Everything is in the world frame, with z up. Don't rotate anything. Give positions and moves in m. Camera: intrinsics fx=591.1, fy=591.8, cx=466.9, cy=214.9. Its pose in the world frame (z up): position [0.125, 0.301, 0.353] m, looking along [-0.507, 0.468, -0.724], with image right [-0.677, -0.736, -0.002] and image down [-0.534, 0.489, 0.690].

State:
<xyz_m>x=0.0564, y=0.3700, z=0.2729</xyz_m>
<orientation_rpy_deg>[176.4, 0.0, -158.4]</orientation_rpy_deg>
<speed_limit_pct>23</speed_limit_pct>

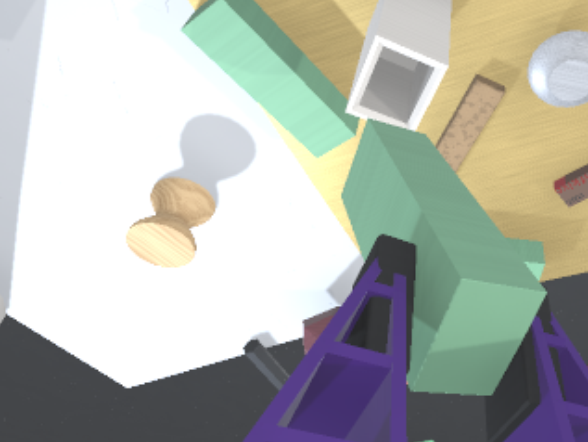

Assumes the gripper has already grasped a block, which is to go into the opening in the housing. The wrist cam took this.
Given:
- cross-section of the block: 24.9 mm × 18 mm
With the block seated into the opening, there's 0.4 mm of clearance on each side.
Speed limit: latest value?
23%
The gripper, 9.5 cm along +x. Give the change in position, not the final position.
x=0.0950, y=0.0000, z=0.0000
